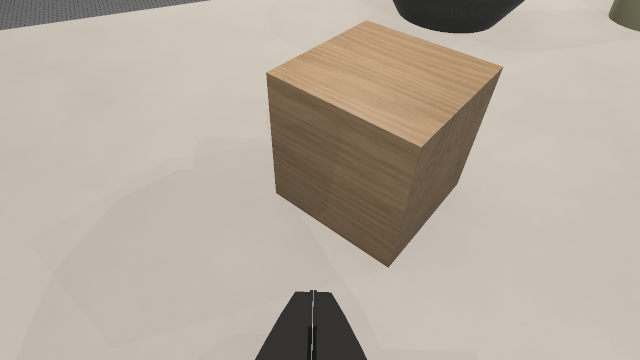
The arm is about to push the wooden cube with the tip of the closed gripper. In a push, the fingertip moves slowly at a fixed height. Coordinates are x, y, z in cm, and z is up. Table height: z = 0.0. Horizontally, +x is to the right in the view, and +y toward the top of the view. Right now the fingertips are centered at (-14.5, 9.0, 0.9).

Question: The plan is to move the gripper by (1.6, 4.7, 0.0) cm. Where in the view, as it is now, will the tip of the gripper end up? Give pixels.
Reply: (353, 207)

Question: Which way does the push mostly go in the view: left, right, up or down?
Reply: up

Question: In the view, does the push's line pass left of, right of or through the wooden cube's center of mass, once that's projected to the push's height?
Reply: Through it

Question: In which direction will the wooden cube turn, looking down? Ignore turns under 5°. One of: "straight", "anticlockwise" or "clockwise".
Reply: straight

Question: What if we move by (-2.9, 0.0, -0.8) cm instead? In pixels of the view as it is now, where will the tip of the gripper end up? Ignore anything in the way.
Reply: (226, 322)
